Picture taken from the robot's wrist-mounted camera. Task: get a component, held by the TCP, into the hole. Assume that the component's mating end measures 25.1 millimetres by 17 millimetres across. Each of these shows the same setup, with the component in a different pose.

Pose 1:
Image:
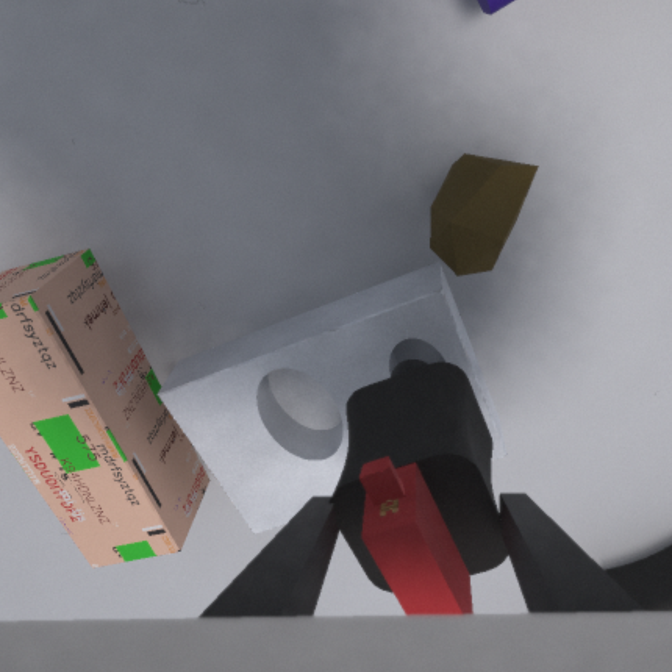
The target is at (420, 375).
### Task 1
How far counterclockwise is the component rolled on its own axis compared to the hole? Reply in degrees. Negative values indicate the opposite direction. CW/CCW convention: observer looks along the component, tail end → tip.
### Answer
0
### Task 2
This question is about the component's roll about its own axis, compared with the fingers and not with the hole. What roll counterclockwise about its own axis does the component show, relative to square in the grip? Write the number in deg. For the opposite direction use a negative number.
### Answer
+20
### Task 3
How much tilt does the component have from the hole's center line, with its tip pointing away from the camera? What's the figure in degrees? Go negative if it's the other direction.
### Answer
0
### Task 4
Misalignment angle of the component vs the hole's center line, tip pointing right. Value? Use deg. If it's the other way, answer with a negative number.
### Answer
0
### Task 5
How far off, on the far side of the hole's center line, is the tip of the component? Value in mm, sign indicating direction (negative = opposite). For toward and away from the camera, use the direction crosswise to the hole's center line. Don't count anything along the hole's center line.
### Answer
0.0
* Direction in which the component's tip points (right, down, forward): [0.01, -0.54, 0.84]

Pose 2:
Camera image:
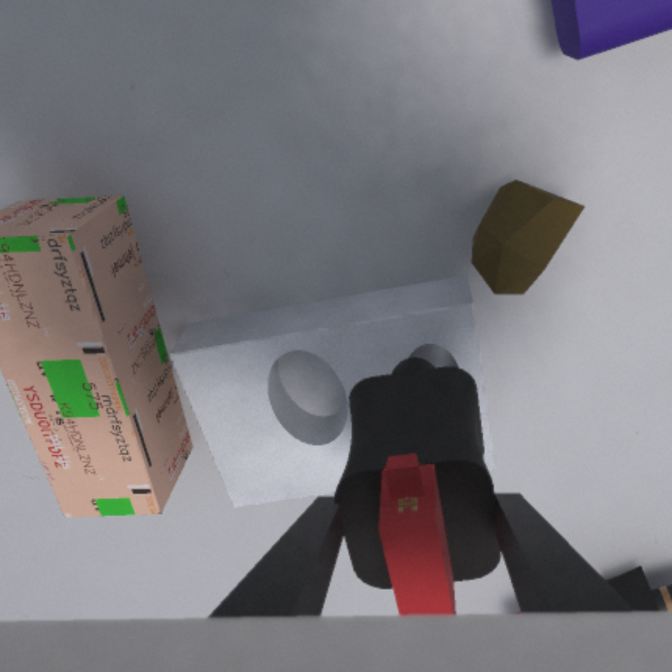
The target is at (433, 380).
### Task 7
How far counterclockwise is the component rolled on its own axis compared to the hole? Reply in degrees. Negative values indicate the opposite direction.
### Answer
-1
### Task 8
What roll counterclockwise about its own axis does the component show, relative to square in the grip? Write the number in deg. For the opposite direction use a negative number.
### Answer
+8
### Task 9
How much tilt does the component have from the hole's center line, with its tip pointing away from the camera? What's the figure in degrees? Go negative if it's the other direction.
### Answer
0
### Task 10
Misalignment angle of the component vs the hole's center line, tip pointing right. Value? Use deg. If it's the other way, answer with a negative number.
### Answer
0
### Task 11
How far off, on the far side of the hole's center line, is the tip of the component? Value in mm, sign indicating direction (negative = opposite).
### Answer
-5.2
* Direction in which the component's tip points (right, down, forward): [0.00, -0.55, 0.84]

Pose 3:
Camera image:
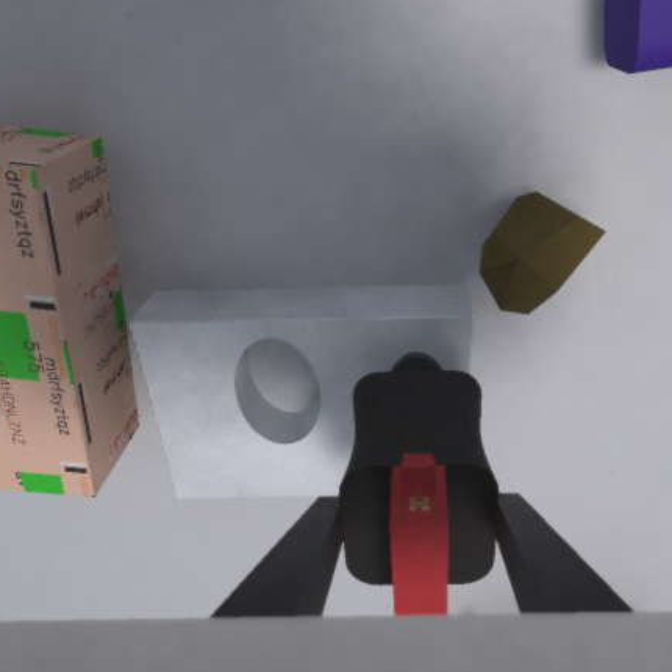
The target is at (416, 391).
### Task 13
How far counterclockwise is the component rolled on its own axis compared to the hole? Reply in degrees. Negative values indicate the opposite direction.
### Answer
0
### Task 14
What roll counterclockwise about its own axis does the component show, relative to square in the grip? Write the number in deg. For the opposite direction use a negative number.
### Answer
0
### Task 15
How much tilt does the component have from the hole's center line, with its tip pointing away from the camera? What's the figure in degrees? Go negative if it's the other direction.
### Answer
0
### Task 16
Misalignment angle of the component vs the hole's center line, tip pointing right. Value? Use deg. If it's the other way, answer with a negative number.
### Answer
0
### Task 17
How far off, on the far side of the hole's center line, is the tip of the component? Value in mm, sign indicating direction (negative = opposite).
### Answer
0.0
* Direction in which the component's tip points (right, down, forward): [0.00, -0.55, 0.84]

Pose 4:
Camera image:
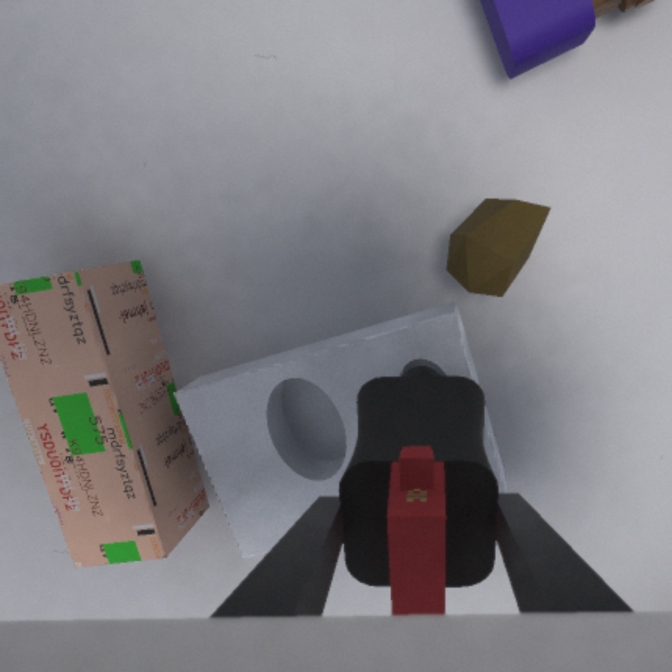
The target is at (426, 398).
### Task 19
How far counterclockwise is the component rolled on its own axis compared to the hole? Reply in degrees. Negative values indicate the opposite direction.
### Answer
-17
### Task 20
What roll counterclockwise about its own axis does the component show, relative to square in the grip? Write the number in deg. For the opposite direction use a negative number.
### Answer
0
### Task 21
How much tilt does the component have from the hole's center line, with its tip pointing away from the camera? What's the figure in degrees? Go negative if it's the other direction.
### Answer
-10
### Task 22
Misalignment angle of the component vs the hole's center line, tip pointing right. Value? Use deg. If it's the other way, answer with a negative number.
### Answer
-6
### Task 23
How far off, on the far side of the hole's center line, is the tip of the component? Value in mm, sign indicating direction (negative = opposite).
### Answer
-2.5
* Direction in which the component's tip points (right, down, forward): [0.03, -0.50, 0.87]

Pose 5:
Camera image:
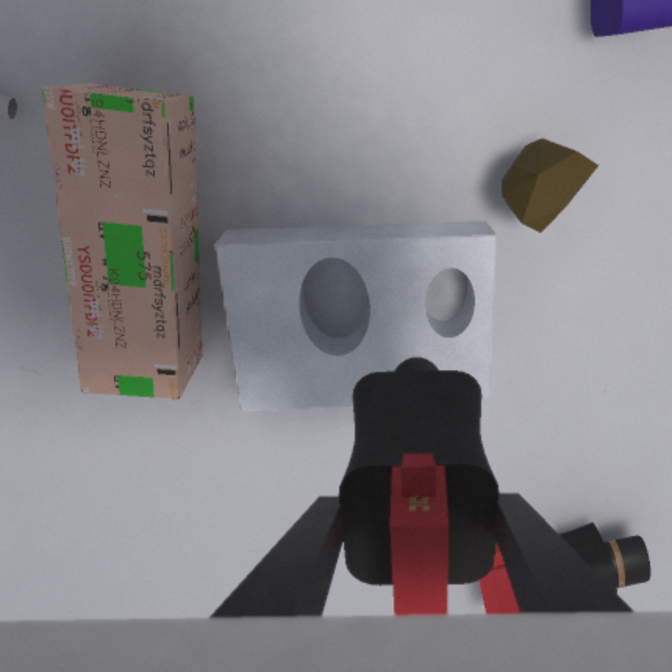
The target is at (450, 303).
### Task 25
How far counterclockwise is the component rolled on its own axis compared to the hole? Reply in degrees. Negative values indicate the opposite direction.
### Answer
0
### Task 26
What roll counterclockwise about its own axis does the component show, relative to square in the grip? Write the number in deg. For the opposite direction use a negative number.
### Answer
0
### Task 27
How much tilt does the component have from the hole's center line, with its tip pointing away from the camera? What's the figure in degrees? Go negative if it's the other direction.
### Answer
-3
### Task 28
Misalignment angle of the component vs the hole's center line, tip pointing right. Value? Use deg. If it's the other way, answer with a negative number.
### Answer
+5
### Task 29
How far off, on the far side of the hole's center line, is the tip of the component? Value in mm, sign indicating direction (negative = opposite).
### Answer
+4.7
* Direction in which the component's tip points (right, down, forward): [0.00, -0.55, 0.84]

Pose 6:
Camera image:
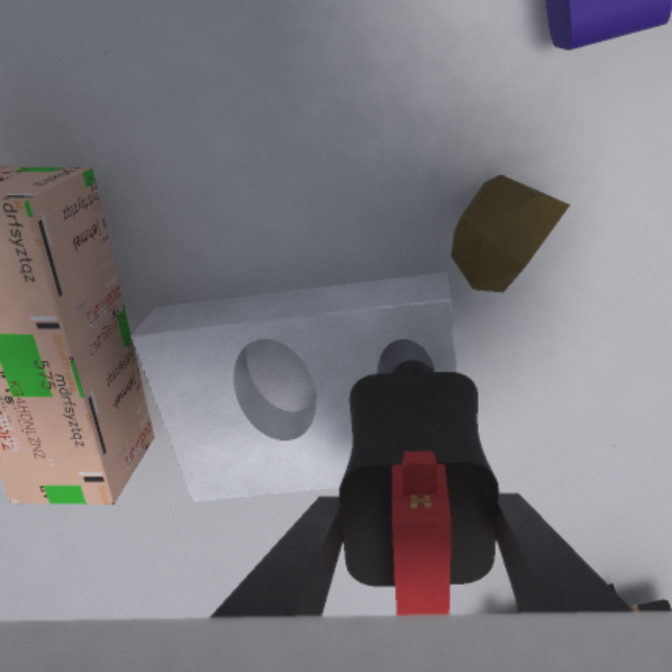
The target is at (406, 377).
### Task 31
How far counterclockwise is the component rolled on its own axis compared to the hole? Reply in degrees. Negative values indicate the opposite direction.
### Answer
-6
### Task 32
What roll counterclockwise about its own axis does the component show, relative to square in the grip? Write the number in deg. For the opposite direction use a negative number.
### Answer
0
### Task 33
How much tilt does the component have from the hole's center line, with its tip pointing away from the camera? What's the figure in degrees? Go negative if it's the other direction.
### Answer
0
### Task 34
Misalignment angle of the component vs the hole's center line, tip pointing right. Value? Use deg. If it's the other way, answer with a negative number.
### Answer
-1
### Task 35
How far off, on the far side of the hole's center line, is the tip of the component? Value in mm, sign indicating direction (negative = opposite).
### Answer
+0.7
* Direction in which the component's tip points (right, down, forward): [-0.02, -0.53, 0.85]

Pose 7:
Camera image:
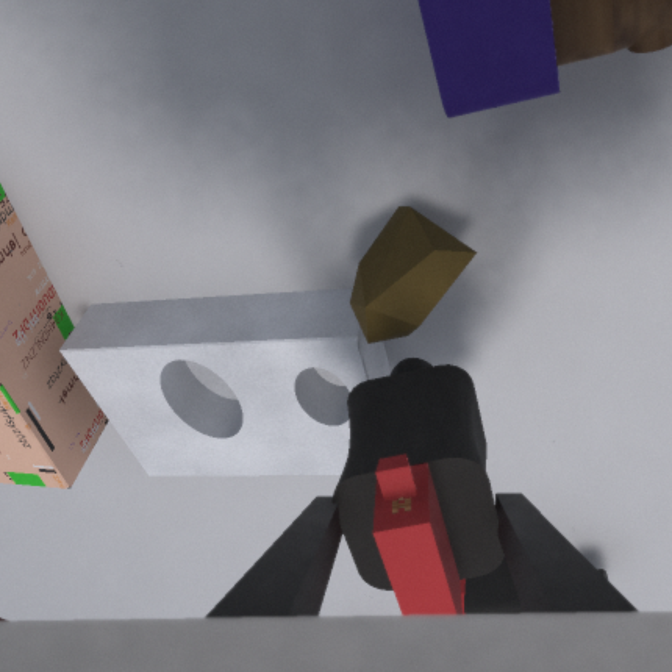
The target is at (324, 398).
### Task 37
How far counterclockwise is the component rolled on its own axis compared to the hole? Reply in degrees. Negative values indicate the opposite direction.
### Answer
+5
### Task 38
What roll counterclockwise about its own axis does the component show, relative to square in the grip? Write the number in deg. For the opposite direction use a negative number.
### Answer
+12
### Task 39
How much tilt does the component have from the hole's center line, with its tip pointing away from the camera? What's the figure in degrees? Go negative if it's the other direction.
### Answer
+16
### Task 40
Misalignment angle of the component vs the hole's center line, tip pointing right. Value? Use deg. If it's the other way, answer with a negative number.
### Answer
-3
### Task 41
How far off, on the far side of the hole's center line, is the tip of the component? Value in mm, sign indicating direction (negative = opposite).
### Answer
-15.0
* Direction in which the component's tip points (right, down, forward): [0.00, -0.55, 0.84]

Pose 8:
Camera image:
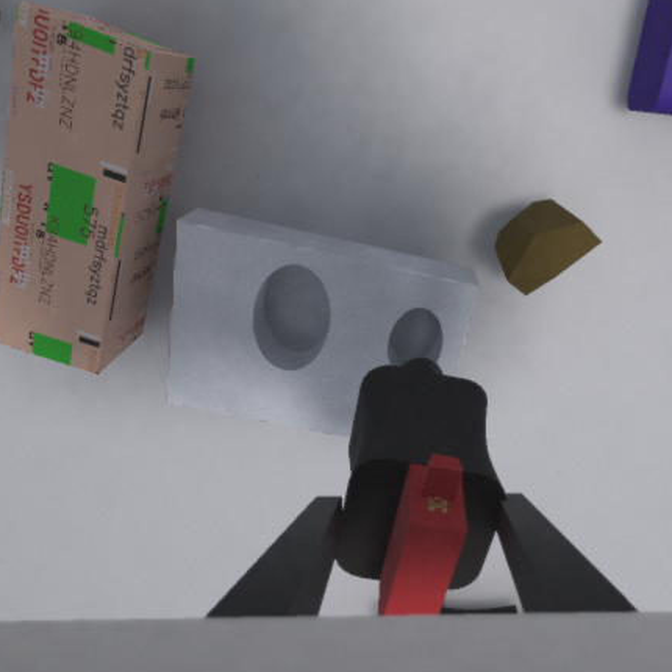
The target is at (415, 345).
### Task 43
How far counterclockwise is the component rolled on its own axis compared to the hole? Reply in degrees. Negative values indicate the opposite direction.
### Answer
0
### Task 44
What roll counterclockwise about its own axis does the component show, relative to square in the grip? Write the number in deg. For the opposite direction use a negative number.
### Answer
-13
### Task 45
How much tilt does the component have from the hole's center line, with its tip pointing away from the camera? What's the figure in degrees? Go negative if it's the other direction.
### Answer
-6
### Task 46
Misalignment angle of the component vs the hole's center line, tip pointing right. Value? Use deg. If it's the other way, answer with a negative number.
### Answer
0
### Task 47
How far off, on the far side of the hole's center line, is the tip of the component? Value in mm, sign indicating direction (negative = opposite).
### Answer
+4.0
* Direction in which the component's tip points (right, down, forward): [0.00, -0.55, 0.84]
